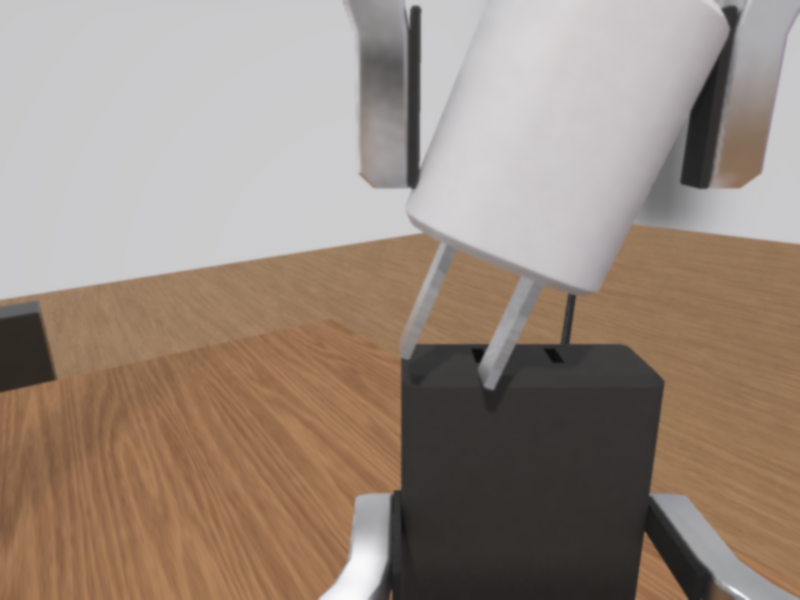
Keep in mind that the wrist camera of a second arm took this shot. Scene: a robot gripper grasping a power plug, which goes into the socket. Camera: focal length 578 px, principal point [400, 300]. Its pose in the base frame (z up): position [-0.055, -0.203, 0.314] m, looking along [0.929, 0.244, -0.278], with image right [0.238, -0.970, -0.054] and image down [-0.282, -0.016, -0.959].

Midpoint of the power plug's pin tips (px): [444, 366]
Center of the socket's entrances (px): [516, 355]
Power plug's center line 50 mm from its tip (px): [602, 15]
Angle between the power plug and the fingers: 22°
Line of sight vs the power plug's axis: 71°
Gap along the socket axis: 4 mm
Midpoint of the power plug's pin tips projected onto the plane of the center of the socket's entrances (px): [443, 391]
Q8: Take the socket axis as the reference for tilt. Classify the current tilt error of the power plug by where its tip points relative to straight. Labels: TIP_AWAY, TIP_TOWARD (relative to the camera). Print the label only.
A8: TIP_TOWARD
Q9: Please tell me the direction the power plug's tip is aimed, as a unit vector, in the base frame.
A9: [-0.11, 0.41, -0.91]
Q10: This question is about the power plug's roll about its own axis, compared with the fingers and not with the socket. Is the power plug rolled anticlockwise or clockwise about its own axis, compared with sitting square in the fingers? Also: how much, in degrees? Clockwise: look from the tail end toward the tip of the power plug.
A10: 0°
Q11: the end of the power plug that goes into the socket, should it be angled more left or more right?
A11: right
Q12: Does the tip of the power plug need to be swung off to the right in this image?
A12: Yes.
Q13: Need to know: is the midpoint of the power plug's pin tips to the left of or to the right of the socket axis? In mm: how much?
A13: Left, 11 mm
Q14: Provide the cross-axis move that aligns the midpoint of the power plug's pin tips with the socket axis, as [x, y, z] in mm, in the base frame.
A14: [17.1, -9.6, -0.8]
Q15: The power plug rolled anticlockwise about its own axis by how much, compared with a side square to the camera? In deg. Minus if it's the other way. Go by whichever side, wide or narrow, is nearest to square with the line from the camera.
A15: 13
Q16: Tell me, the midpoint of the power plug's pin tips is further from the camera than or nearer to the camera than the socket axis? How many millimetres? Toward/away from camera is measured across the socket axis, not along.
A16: Nearer, 16 mm
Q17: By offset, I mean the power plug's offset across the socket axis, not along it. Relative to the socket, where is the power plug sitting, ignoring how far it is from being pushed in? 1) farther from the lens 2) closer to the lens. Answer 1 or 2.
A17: 2
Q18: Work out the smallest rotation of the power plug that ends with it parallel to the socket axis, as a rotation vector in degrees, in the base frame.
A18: [-21, -5, 0]
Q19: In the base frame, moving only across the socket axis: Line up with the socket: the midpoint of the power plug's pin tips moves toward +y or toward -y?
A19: -y
